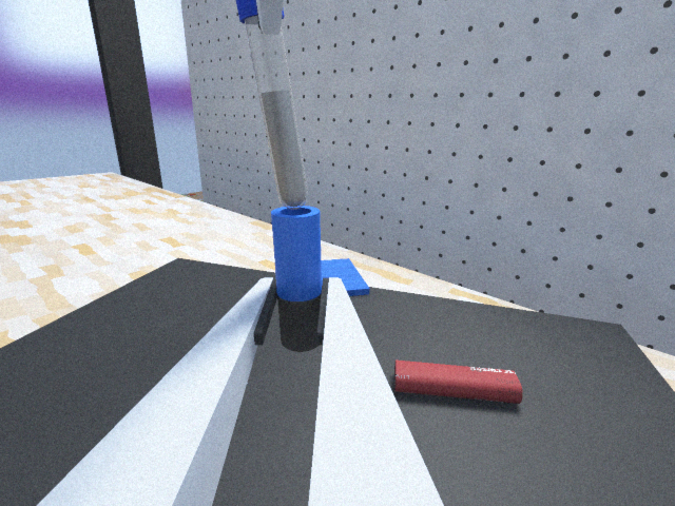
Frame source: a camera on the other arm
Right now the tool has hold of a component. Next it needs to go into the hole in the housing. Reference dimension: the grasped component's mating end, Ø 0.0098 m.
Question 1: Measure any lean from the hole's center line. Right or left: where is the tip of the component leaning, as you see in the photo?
right
